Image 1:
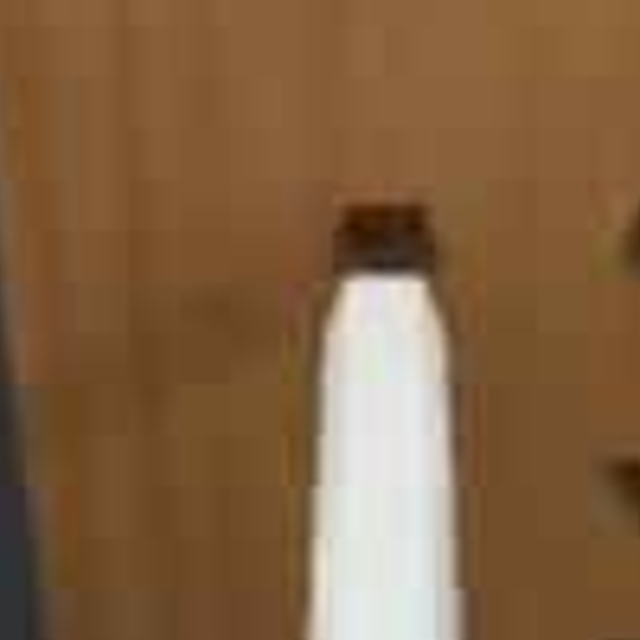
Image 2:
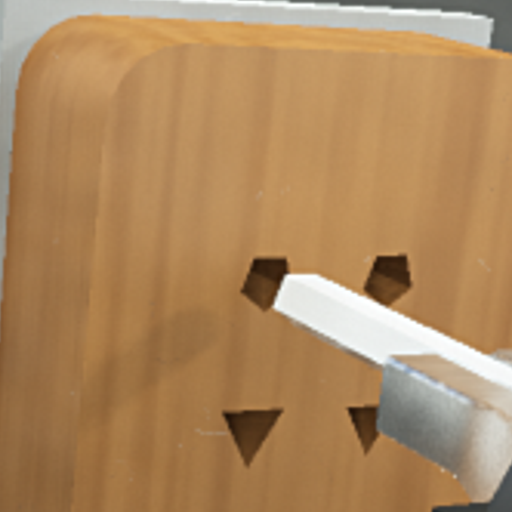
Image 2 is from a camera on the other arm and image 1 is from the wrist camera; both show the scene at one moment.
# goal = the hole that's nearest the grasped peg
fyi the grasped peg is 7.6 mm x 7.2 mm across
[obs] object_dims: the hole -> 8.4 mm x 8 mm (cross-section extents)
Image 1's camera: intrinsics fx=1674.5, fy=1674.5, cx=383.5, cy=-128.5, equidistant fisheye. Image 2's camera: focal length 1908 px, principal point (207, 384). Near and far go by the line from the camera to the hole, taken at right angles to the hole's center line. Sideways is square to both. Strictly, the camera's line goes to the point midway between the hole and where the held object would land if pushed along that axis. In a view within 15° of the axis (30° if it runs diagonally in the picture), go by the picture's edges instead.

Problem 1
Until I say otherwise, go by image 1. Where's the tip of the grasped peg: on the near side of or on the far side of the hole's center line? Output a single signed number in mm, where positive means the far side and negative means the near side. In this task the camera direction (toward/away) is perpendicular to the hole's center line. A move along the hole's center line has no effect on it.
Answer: 0.1

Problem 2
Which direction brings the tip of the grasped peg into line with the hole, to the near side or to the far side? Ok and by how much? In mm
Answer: Near side, 0.1 mm

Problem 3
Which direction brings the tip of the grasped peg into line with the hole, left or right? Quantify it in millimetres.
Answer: 0.0 mm
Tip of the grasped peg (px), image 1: (384, 318)
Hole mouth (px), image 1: (384, 248)
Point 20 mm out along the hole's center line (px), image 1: (384, 425)
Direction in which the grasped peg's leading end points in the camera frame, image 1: [0.00, -0.33, 0.94]
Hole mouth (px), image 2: (267, 281)
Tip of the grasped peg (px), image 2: (297, 297)
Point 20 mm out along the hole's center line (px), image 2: (341, 318)
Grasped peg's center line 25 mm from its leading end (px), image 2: (397, 347)
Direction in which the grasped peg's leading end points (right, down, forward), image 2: [-0.46, -0.29, 0.84]
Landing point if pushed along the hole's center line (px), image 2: (267, 282)
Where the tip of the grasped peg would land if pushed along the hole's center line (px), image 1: (384, 250)
